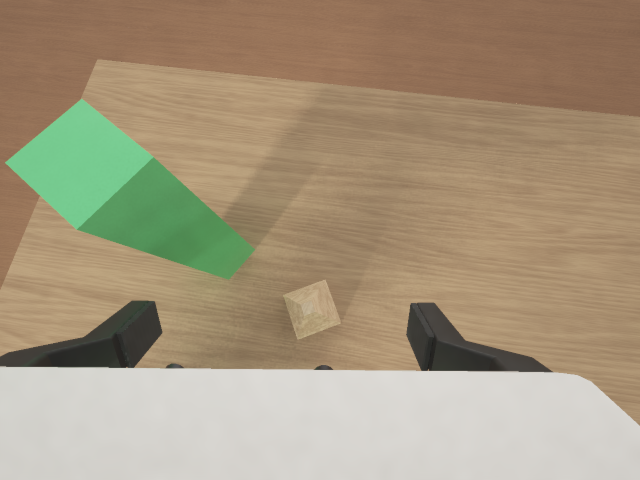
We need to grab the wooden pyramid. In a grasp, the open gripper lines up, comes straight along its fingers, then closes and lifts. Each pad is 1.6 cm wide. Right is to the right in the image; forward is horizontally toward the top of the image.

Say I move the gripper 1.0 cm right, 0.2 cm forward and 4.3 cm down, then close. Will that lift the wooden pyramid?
Yes.
